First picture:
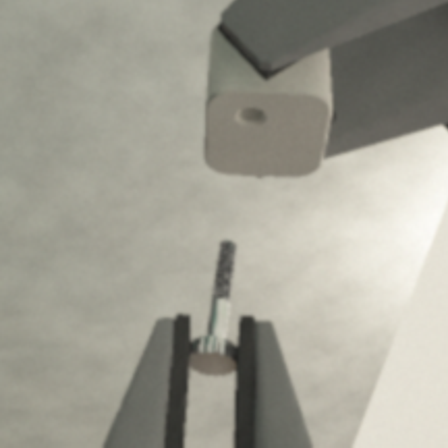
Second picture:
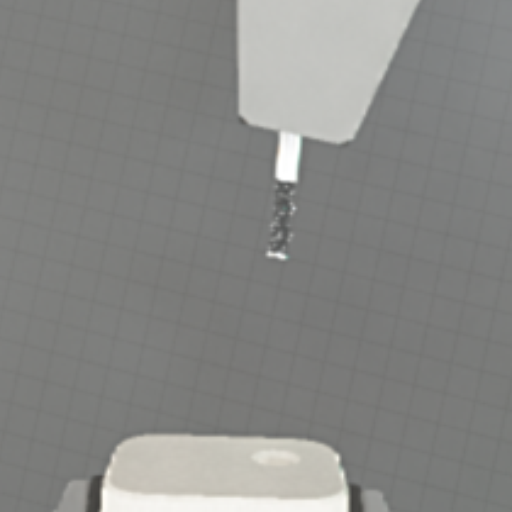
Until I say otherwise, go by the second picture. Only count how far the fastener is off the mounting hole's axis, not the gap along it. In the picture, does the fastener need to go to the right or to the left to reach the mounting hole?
It needs to go to the right.

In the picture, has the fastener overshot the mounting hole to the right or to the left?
It has overshot to the left.

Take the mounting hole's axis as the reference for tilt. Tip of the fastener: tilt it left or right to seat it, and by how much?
Right by 4.3°

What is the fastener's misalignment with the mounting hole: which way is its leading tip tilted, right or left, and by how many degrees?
Left, 4.3 degrees

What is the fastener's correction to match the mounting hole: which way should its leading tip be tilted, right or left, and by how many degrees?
Right, 4.3 degrees

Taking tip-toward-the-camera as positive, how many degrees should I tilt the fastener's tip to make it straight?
-5.7 degrees

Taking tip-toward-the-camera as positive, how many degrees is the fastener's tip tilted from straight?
5.7 degrees

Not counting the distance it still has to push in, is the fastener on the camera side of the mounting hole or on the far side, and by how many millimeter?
On the far side, 3.1 mm.
